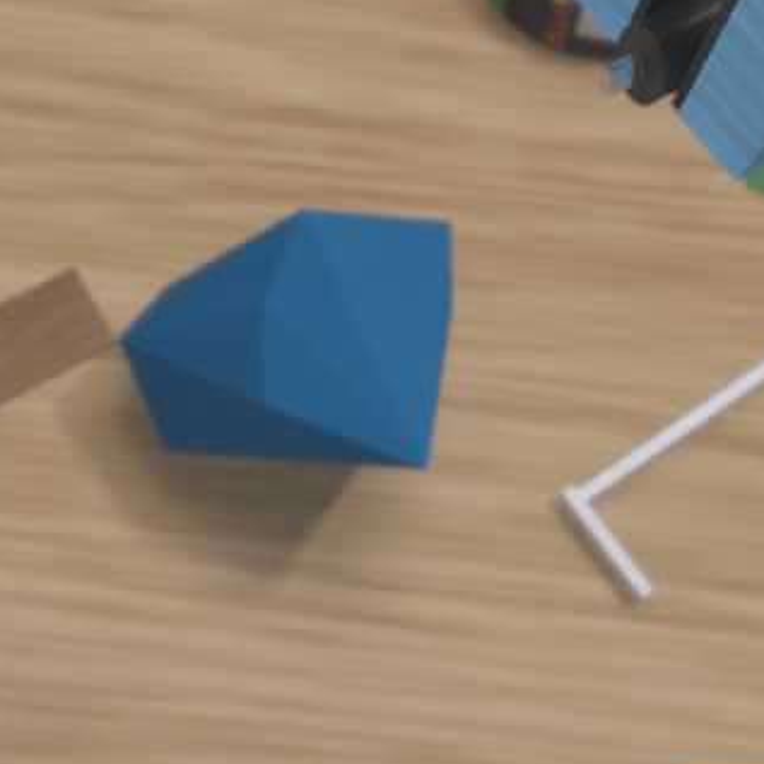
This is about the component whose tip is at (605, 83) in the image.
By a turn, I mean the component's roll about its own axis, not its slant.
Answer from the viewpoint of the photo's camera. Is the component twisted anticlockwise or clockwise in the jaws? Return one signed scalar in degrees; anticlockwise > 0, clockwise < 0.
+17

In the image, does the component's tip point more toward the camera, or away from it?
Toward
